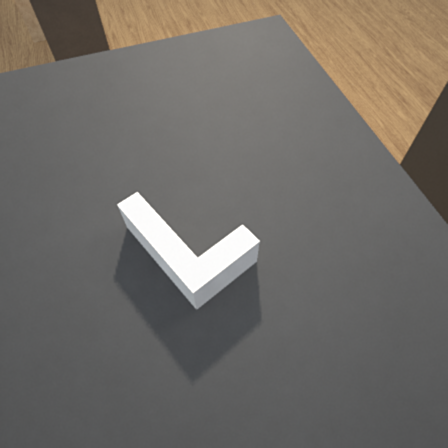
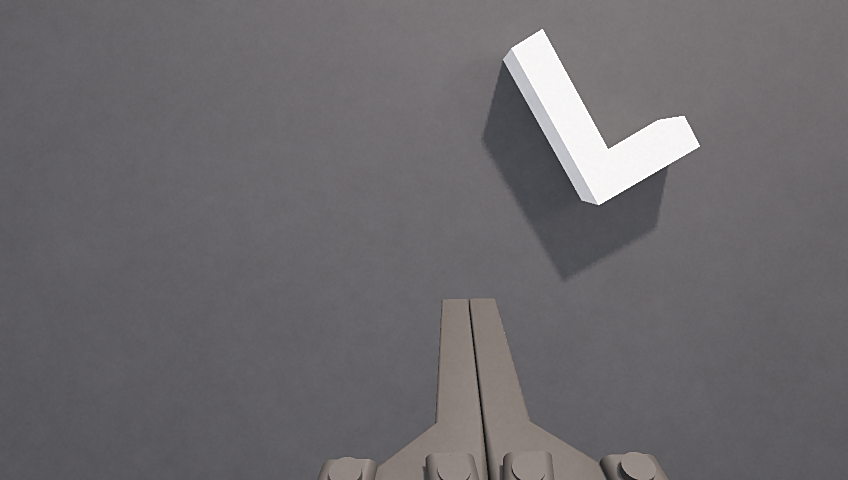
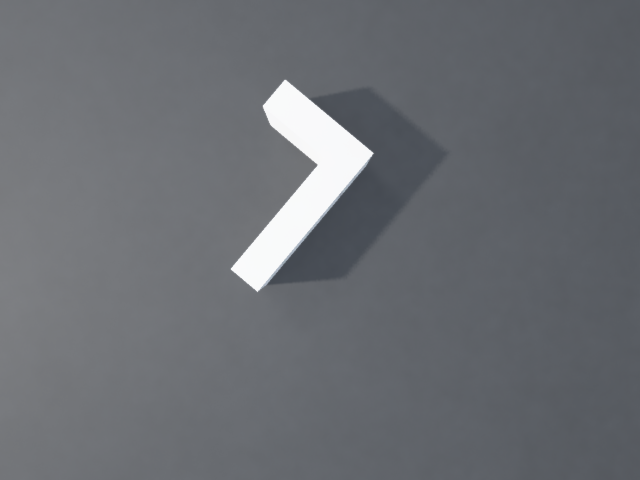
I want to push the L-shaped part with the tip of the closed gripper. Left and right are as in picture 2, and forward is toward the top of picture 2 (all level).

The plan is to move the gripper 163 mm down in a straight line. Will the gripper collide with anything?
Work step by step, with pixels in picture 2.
Path of the gripper's tip: (467, 338) to (444, 233)
Height above the table: 161 mm to -2 mm
After 157 mm, a finger hits the table at (444, 253).
Answer: Yes.
